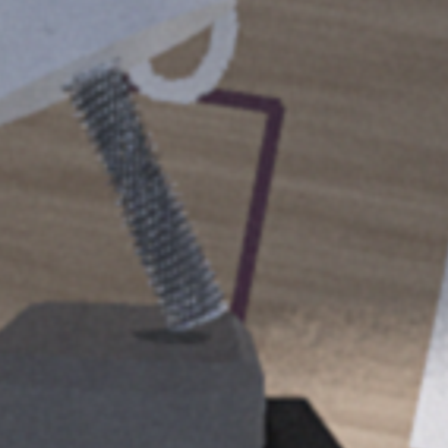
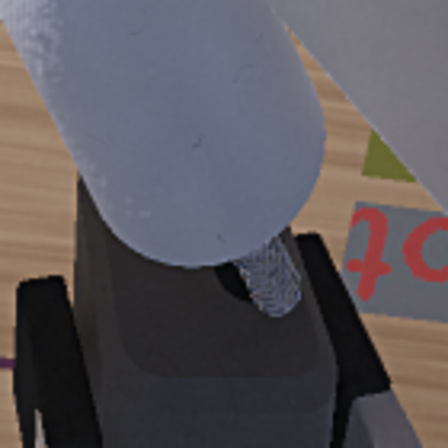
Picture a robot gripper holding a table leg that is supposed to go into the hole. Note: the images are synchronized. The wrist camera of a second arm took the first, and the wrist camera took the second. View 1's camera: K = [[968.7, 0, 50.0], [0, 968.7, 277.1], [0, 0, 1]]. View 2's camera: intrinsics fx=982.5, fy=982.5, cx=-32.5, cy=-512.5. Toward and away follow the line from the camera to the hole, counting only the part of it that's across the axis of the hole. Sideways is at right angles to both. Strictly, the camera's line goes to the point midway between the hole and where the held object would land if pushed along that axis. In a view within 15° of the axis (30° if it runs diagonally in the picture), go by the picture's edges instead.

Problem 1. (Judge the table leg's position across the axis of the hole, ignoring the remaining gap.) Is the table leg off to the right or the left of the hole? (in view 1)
It's off to the right.
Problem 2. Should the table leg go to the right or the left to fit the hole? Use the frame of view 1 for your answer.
It should go to the left.
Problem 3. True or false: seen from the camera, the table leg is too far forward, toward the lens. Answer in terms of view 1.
True
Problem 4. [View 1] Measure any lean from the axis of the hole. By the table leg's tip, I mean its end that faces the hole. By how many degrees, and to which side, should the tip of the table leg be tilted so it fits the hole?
25° to the left
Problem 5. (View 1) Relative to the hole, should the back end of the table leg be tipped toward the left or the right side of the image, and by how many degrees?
Toward the right side, 25 degrees
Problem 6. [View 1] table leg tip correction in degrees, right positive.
-25
